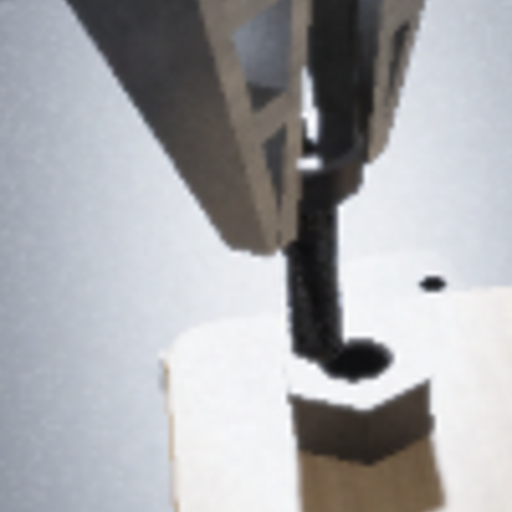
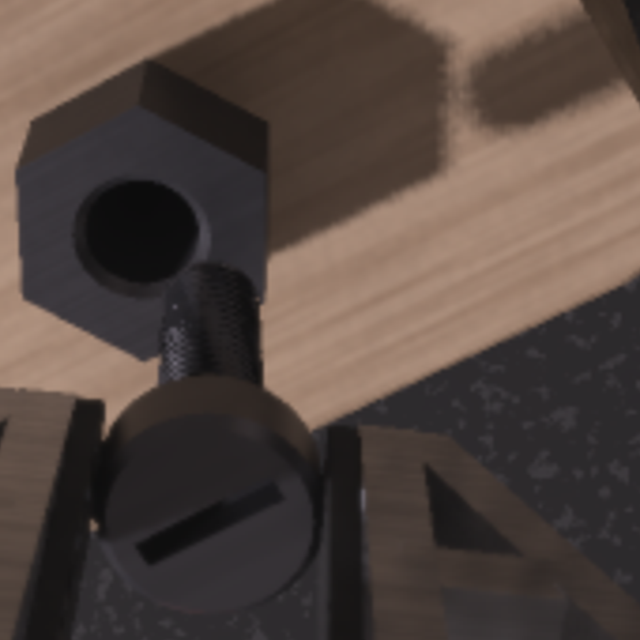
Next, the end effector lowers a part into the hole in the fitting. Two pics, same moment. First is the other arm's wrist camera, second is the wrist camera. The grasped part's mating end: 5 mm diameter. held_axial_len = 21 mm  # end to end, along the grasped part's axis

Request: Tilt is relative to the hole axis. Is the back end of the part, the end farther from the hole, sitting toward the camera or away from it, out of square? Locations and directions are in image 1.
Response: Toward the camera
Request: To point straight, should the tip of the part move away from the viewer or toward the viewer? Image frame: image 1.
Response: toward
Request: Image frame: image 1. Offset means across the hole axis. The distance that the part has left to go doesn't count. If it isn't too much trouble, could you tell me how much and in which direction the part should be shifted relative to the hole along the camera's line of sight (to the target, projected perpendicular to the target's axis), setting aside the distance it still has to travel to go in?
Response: 2.5 mm away from the camera
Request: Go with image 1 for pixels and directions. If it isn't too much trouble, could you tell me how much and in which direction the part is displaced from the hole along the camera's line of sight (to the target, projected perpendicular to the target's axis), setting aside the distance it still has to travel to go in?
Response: 2.5 mm toward the camera
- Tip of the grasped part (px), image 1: (316, 347)
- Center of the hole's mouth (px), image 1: (355, 359)
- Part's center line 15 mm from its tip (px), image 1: (307, 202)
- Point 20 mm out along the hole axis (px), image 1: (341, 163)
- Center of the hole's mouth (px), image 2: (141, 237)
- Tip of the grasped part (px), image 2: (211, 303)
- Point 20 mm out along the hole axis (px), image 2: (103, 440)
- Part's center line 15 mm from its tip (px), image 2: (209, 450)
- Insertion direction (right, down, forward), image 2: [0.12, -0.38, 0.91]
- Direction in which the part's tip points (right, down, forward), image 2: [0.08, -0.34, 0.94]
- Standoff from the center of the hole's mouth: 3.5 mm
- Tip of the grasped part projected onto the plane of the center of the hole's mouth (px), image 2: (214, 272)
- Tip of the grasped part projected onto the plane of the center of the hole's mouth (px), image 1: (319, 379)
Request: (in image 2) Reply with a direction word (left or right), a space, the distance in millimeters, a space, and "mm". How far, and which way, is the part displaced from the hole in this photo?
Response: right 4.0 mm
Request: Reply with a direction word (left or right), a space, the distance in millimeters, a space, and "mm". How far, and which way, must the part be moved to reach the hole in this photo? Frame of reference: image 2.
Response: left 4.0 mm
